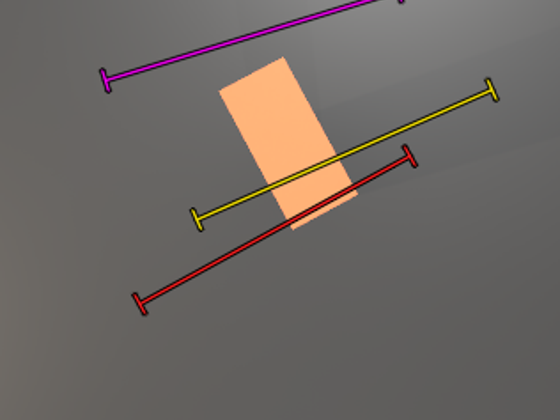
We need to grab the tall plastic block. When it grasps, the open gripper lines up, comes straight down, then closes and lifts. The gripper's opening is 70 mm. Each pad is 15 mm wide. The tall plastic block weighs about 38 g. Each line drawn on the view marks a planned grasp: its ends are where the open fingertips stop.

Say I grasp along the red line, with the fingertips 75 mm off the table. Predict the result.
It's held firmly, and lifts cleanly.
